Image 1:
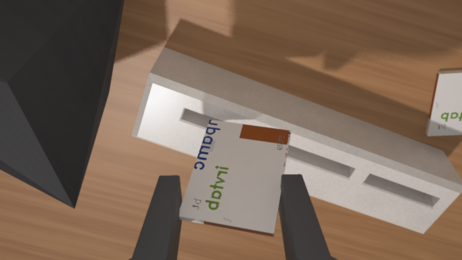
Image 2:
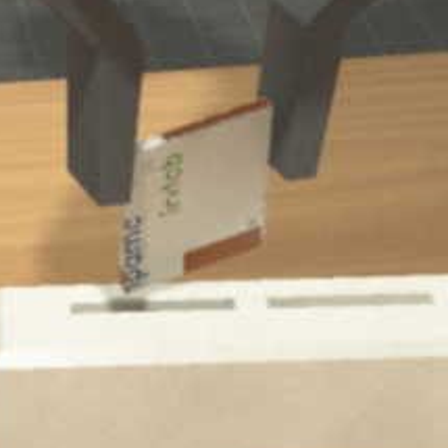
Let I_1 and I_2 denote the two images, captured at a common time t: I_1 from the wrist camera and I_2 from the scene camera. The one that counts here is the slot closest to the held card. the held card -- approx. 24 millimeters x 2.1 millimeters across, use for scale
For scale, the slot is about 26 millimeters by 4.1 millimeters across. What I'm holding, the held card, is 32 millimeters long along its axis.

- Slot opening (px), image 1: (223, 128)
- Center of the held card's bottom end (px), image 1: (249, 126)
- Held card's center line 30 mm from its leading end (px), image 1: (226, 219)
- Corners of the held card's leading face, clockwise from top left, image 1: (209, 119), (291, 130), (290, 134), (210, 123)
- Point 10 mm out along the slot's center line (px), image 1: (220, 147)
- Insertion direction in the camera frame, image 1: [0.07, -0.53, 0.84]
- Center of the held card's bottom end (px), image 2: (192, 266)
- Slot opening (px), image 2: (153, 304)
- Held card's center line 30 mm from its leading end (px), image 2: (195, 135)
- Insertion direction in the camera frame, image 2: [0.04, 0.82, 0.57]
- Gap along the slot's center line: 3.4 mm
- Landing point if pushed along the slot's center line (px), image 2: (191, 285)
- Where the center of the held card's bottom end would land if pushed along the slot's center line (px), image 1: (250, 120)
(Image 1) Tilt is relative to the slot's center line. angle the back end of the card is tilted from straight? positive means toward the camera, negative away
-20°
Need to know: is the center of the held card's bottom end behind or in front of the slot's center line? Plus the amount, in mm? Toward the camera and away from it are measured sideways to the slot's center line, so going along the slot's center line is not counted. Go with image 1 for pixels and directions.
In front, 3.8 mm
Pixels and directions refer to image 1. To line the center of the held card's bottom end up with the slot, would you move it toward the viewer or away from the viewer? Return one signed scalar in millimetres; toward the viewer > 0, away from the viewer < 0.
-3.8
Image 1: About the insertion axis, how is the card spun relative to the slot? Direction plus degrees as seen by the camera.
CCW 21°
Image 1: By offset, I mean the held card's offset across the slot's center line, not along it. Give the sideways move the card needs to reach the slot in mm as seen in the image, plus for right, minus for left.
-7.8 mm
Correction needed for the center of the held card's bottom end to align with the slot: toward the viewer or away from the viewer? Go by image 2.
Toward
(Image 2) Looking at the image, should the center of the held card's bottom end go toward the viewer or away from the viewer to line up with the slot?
Toward
